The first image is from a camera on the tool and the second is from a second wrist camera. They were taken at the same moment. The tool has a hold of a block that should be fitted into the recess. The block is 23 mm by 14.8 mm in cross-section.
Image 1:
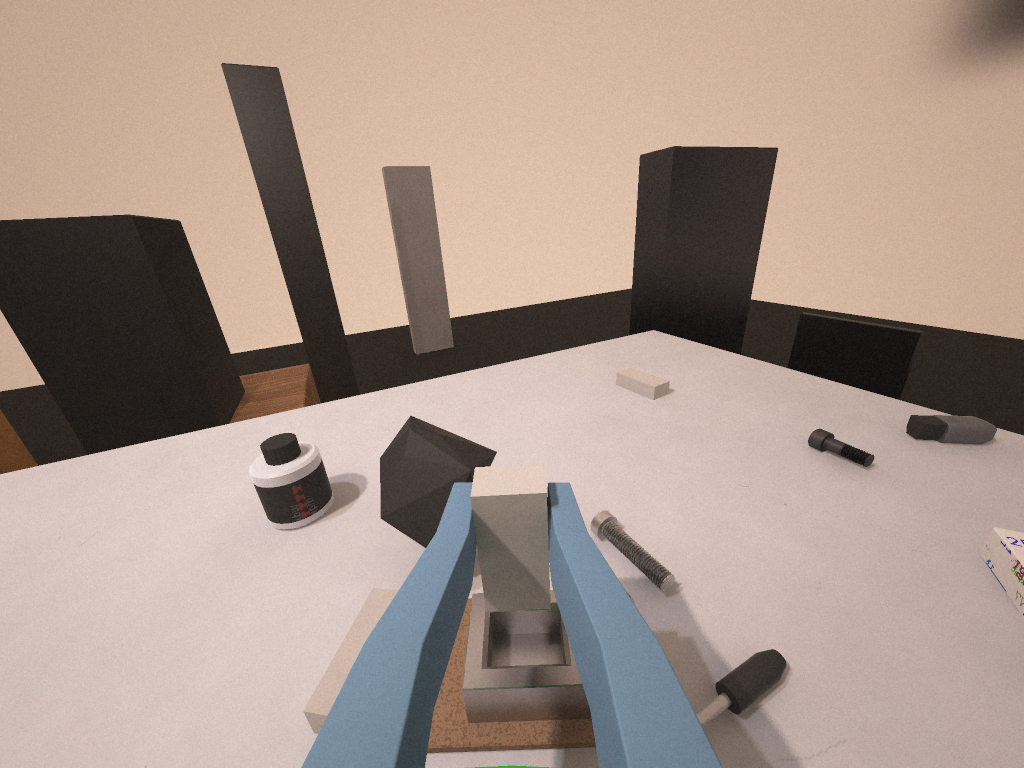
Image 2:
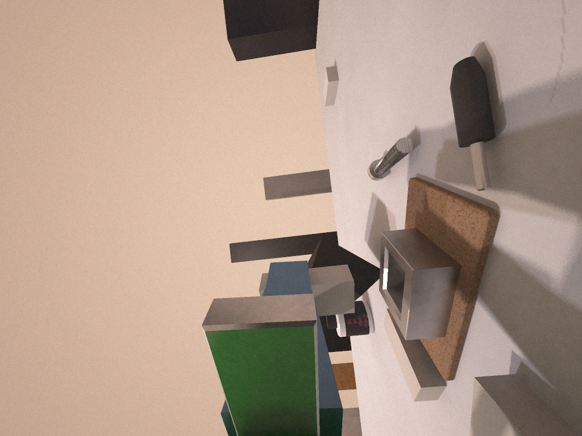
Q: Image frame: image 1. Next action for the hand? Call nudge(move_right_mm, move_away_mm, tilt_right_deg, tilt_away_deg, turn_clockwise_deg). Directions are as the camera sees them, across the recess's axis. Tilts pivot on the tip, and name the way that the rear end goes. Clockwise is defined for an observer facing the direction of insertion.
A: nudge(1.4, -0.4, 0, 0, 0)
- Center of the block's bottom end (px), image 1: [518, 591]
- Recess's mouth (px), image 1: [525, 633]
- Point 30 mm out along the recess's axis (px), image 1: [521, 579]
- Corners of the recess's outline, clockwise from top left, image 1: [489, 609], [559, 606], [566, 660], [486, 663]
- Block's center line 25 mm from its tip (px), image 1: [513, 541]
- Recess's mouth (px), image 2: [392, 282]
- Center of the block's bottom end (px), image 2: [351, 288]
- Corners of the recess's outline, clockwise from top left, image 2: [385, 250], [403, 273], [399, 316], [383, 289]
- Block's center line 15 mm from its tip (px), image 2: [325, 290]
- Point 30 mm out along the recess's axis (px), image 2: [339, 287]
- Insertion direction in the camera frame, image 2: [0.99, -0.12, -0.06]
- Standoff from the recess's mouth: 23.5 mm
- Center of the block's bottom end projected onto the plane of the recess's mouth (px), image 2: [391, 284]
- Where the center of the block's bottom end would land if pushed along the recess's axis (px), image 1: [521, 632]
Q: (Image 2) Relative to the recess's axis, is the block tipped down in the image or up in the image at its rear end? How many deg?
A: 0 deg
